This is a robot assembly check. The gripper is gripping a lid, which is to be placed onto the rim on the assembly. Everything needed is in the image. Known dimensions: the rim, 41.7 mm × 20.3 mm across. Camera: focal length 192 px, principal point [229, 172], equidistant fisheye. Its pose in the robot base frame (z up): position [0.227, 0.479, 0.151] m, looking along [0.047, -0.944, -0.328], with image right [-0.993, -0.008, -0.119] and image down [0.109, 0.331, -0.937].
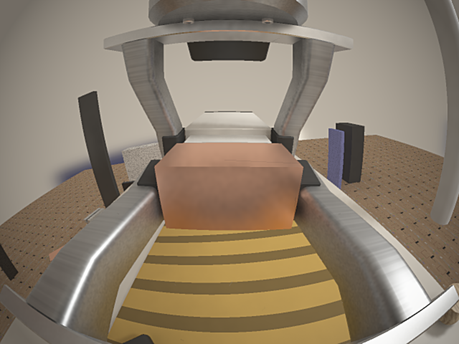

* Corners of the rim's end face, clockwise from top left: [183, 142], [271, 142], [268, 181], [187, 181]

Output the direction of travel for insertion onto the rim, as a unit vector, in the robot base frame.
[0.00, -1.00, 0.07]
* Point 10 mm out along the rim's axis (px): [227, 170]

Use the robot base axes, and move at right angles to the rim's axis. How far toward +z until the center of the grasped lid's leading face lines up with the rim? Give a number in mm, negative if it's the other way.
0
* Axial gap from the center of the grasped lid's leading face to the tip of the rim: 8 mm

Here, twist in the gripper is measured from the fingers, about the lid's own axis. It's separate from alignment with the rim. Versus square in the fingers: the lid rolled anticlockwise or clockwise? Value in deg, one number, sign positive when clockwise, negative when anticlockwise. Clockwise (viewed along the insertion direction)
0
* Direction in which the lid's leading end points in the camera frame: [0.00, -0.40, 0.92]

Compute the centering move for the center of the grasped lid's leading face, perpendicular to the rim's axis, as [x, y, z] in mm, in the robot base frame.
[0.6, 0.0, 0.1]
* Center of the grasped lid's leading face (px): [229, 168]
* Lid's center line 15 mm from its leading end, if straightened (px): [228, 183]

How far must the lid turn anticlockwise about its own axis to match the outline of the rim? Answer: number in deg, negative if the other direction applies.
0

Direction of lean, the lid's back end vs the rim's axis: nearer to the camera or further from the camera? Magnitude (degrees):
0 degrees
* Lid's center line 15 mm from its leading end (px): [228, 183]
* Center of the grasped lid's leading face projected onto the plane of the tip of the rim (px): [229, 162]

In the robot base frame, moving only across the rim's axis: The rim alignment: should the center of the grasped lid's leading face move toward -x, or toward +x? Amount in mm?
1 mm +x

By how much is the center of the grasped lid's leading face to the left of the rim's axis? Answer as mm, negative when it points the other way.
-1
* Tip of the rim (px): [227, 162]
